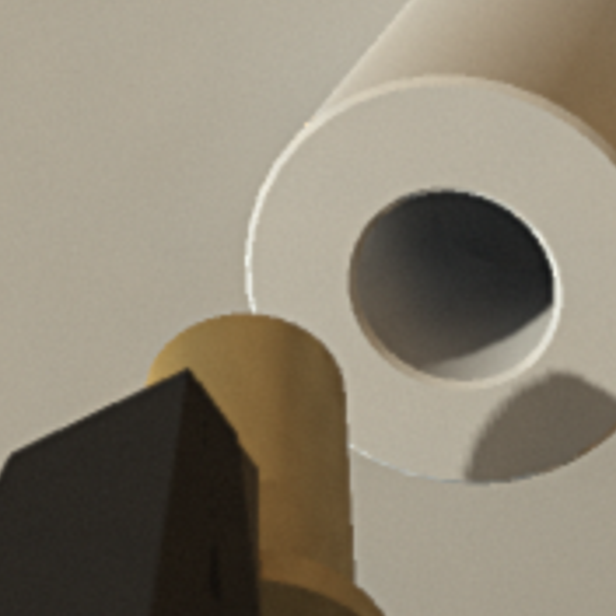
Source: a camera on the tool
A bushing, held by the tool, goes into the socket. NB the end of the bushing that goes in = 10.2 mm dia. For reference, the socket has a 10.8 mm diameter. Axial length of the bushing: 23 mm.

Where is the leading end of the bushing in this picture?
(245, 397)
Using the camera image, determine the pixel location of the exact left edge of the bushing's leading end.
(145, 401)
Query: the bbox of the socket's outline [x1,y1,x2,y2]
[355, 193, 554, 383]
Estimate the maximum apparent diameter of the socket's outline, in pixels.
203 px
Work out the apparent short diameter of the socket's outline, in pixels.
184 px
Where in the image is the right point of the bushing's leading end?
(345, 393)
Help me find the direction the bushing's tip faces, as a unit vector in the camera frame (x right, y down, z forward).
[0.00, -0.63, 0.78]
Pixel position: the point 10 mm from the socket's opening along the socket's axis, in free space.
(409, 365)
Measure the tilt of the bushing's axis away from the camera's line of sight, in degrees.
35.3°
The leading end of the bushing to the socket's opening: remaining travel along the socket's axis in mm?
10 mm
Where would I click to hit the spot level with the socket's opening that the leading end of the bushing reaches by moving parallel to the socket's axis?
(299, 320)
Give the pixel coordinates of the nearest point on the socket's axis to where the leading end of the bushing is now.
(408, 367)
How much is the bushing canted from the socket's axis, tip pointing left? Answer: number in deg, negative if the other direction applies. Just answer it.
+16.2
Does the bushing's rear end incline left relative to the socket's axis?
No
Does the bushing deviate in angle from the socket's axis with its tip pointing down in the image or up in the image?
Up
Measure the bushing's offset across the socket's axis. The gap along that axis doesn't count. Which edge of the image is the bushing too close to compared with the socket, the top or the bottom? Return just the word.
bottom
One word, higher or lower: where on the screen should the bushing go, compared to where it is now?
higher
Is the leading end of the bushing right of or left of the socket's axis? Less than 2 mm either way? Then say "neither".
Left
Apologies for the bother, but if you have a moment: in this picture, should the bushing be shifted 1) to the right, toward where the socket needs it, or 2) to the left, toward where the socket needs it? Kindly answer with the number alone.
1
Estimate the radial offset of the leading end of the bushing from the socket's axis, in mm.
9 mm
